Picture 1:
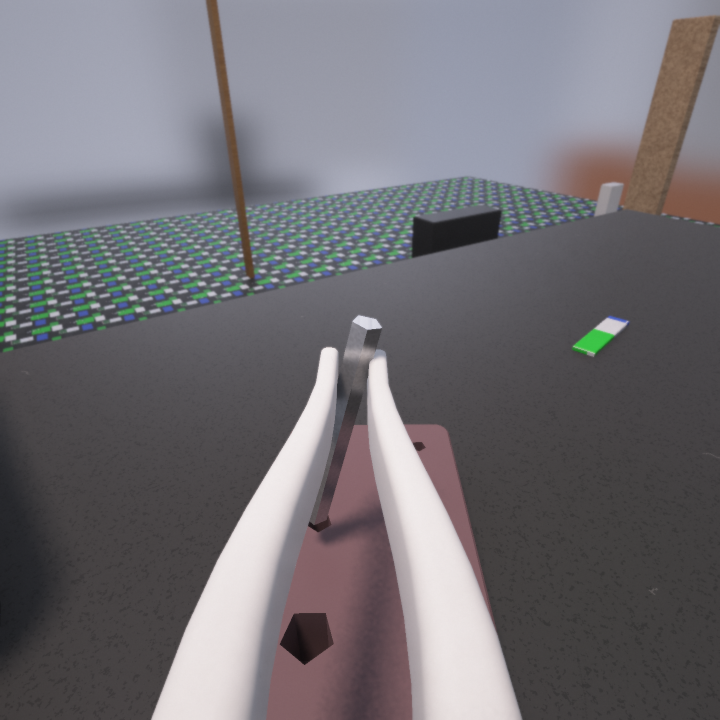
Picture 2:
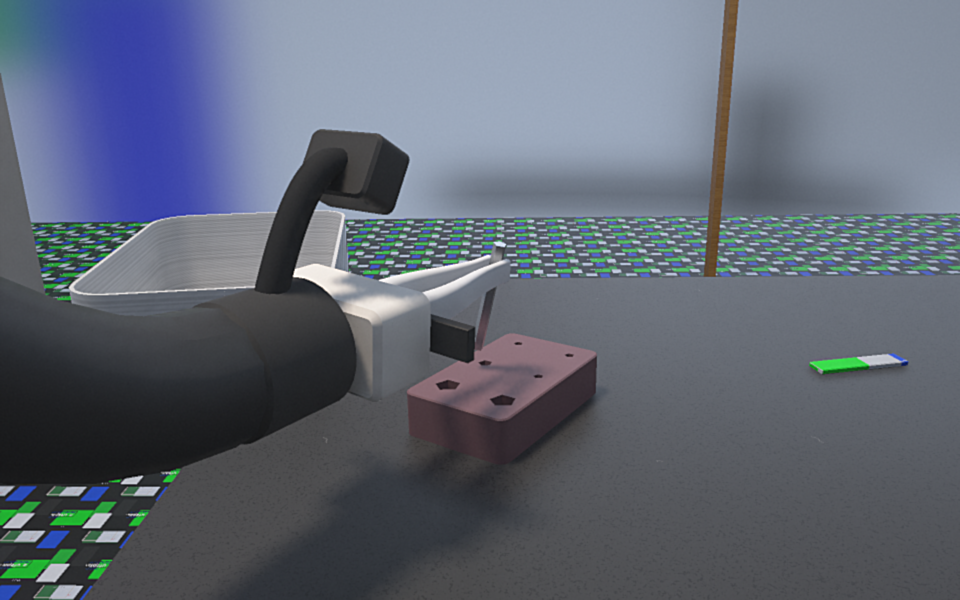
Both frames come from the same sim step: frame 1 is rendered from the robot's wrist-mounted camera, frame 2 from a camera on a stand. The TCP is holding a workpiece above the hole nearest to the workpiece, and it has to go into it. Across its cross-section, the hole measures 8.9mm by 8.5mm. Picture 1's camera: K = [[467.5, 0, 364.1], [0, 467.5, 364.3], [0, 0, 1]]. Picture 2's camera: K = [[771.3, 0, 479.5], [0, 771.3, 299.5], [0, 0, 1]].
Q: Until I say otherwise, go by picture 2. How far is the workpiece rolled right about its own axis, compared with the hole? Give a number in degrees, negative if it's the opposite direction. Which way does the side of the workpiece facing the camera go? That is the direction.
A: 0
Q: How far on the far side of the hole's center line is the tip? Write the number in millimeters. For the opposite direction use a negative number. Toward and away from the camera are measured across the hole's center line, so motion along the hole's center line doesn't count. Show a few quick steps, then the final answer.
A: Picture 2: tip at (477, 347), hole at (485, 362)
Picture 1: tip at (315, 515), hole at (319, 521)
Let g be the gap along the axis, d the offset away from picture 2's camera, and s the offset to the right in picture 2
s ≈ -4.9 mm
In picture 2 it looks 9.6 mm out along the axis: 0.92 g + 0.39 d = 9.6
In picture 1 it looks -1.1 mm across the axis (right is positive): -0.44 d + 0.9 s = -1.1
Solving: g = 13.6 mm, d = -7.5 mm
=> -7.5
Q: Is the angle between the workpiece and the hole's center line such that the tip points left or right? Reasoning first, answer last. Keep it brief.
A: Tip at (477, 347)
50 mm back along its center line: (493, 276)
If it were straight, that would be at (475, 270)
The difference has a component of 17.1 px right
At about 1.66 px/mm, that's 17.1 / 1.66 = 10.3 mm
Its top leans asin(10.3 / 50) = 12° that way, so its tip points left
=> left
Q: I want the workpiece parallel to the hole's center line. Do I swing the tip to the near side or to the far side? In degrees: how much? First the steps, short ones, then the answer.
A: If it were straight, the workpiece would be seen about 68° from end-on
It's seen about 61° from end-on
Its top leans 68 - 61 = 7° to the near side, so its tip points to the far side
=> near side, 7°
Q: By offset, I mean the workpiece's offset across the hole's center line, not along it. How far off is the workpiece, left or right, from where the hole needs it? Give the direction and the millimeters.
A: 4.9 mm left
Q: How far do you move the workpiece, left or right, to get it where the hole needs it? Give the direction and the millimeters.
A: 4.9 mm right
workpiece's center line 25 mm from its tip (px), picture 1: (330, 458)
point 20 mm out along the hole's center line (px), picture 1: (315, 480)
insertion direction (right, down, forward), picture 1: [0.01, 0.86, 0.51]
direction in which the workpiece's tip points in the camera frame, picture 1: [-0.24, 0.84, 0.49]
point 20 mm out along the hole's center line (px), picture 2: (484, 333)
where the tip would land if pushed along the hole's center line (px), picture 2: (477, 367)
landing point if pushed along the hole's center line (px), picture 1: (317, 542)
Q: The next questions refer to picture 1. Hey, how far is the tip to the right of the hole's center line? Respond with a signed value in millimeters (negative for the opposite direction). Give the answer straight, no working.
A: -1.1
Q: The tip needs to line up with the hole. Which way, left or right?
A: right
